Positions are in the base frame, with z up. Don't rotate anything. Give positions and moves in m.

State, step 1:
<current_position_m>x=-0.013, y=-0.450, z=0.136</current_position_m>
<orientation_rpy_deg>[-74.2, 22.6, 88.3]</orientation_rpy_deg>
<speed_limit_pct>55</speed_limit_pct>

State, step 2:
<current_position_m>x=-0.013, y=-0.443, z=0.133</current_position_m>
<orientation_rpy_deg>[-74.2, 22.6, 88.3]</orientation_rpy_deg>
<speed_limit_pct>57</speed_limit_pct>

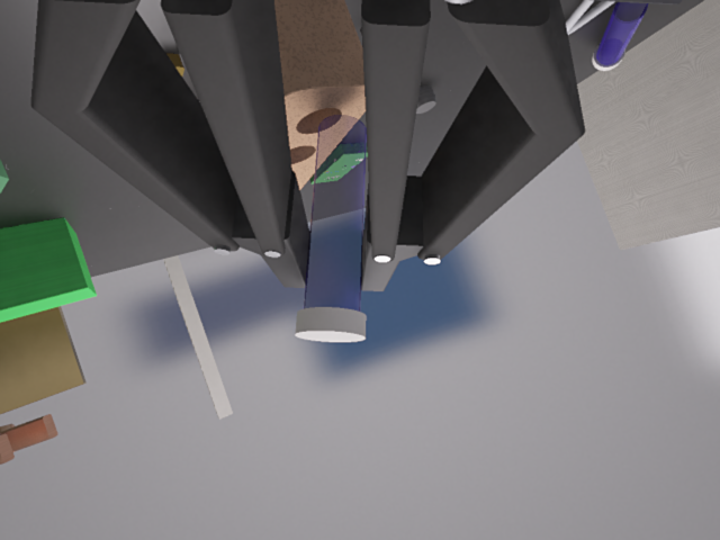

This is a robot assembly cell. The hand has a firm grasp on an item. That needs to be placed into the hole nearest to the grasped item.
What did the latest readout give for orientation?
[-74.2, 22.6, 88.3]
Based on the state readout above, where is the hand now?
x=-0.013, y=-0.443, z=0.133
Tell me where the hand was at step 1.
x=-0.013, y=-0.450, z=0.136
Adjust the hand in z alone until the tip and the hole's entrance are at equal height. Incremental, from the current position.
x=0.000, y=0.000, z=-0.010
